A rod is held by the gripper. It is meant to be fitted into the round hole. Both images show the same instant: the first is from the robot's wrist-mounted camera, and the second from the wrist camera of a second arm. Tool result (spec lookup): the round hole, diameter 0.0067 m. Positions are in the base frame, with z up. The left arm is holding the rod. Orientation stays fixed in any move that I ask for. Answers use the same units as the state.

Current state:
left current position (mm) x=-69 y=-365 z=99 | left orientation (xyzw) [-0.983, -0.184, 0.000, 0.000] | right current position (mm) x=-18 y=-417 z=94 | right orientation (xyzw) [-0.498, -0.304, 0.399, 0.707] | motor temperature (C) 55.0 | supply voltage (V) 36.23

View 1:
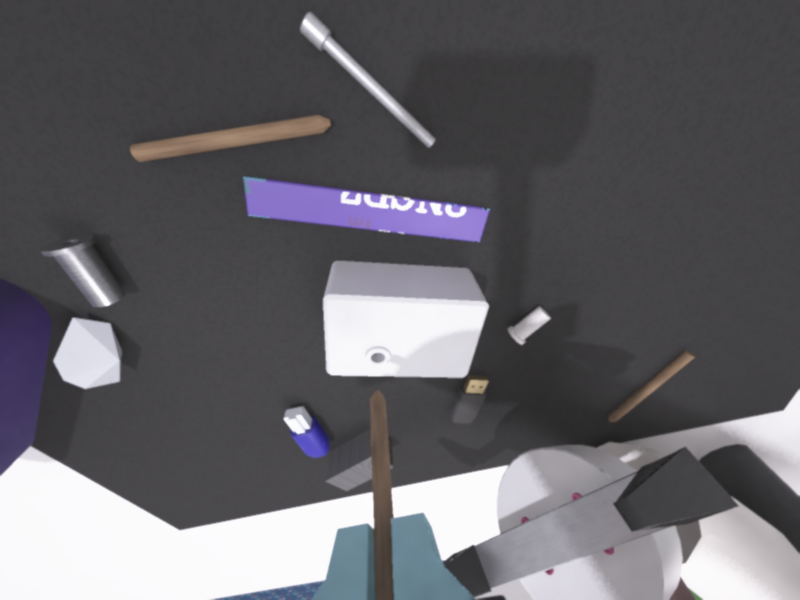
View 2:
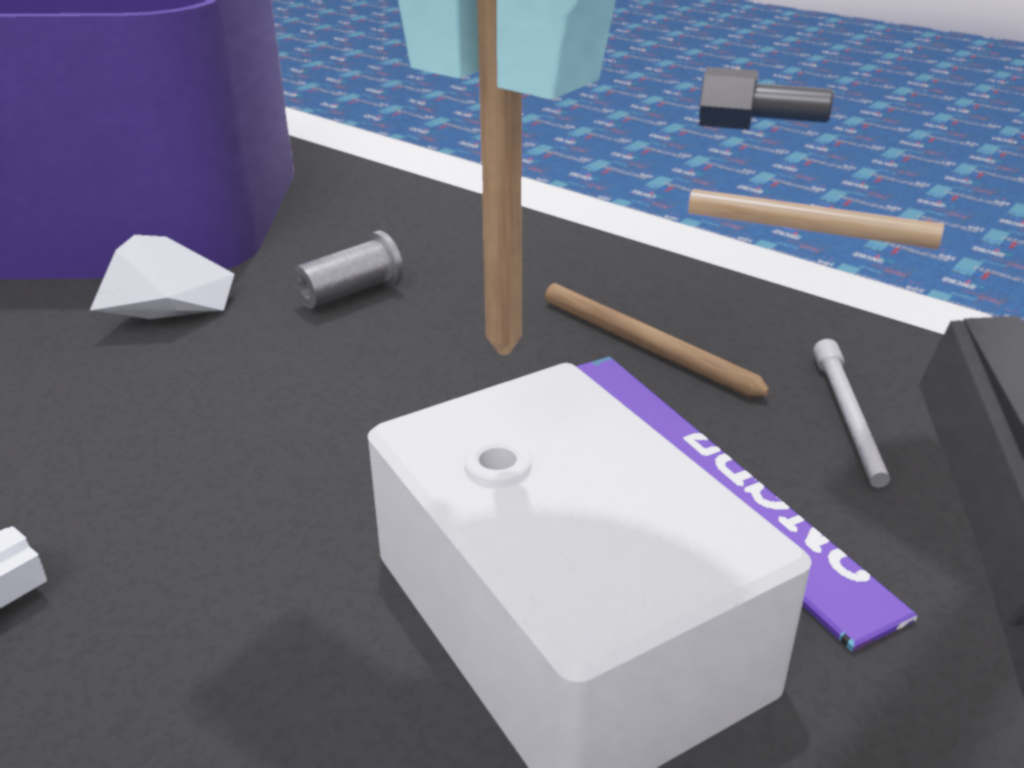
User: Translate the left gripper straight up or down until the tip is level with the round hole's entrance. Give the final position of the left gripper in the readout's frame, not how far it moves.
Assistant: x=-69 y=-365 z=79
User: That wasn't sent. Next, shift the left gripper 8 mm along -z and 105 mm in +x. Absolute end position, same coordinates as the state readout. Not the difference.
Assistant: x=36 y=-365 z=91
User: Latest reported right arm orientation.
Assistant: [-0.498, -0.304, 0.399, 0.707]
